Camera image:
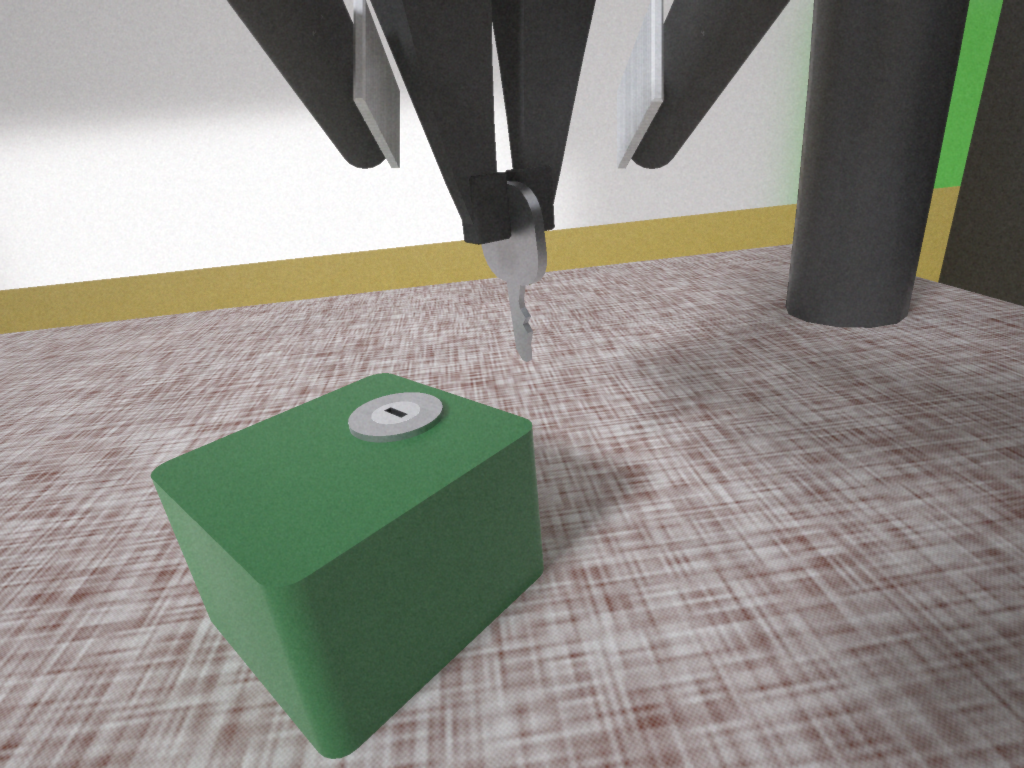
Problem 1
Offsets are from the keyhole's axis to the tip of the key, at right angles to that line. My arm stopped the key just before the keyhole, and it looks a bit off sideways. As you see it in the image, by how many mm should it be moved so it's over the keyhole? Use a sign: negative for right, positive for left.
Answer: +39 mm

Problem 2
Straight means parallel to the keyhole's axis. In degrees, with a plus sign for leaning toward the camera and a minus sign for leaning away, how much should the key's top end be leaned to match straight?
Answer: -3°

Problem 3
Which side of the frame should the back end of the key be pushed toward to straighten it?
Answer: Right

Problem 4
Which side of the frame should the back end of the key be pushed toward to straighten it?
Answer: Right

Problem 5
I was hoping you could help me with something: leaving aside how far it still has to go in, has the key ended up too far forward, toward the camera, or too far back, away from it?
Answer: back

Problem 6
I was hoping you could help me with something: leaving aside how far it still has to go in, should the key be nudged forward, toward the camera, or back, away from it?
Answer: forward

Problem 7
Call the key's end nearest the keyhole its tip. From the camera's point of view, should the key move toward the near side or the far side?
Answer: Toward the near side.

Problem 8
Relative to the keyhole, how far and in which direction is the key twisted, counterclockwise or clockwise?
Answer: It's twisted 13° clockwise.
